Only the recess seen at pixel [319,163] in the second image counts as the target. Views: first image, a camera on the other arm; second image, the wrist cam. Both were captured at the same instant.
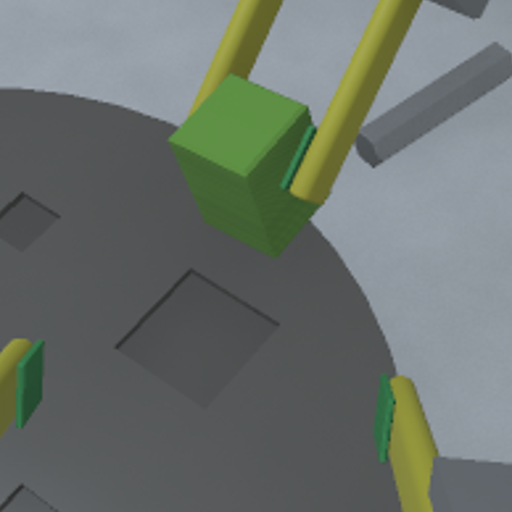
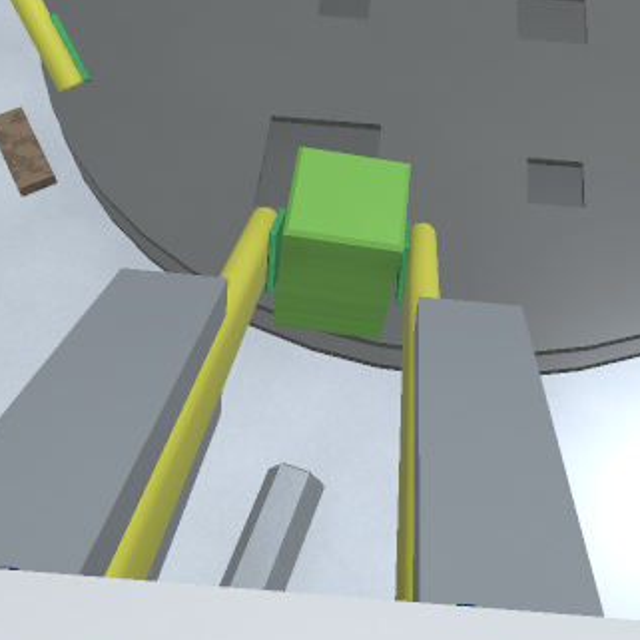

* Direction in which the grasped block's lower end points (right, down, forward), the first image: [0.18, 0.51, 0.84]
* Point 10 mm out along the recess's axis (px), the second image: (318, 137)
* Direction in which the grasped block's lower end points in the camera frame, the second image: [-0.18, 0.65, 0.74]
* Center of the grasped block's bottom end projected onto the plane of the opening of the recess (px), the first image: (269, 218)
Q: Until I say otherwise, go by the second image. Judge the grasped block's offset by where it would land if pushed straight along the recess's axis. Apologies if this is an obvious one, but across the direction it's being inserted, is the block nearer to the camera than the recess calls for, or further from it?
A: nearer
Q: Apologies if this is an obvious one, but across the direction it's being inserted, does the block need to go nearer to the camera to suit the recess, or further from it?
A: further
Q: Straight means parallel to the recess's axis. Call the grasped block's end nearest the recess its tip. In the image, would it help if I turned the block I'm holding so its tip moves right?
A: Yes
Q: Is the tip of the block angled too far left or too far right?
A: Too far left
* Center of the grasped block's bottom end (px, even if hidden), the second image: (332, 290)
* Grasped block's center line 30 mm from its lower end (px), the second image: (348, 201)
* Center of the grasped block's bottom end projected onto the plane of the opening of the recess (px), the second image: (332, 298)
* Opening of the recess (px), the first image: (197, 335)
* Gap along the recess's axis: 3 mm
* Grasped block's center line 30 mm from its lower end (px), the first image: (238, 126)
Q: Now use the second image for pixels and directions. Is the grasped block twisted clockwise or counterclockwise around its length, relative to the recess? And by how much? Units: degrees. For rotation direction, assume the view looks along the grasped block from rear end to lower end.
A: 0 deg
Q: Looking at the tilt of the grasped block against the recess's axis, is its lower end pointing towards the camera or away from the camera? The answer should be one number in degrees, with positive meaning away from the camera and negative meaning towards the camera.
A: -4
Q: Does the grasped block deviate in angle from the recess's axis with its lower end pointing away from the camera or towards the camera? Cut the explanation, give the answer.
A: Towards
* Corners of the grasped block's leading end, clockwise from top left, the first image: (261, 165), (327, 196), (276, 257), (210, 223)
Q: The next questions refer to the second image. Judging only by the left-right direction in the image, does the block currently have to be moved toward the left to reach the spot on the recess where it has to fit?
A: Yes
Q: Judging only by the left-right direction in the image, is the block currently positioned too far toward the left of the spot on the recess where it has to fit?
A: No
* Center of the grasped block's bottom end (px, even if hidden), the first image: (268, 210)
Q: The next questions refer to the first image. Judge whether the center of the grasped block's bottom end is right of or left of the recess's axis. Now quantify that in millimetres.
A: Right, 21 mm
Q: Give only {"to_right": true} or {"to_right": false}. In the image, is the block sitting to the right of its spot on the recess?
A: {"to_right": true}
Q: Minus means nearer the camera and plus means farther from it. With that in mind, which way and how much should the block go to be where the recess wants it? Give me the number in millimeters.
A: -30 mm
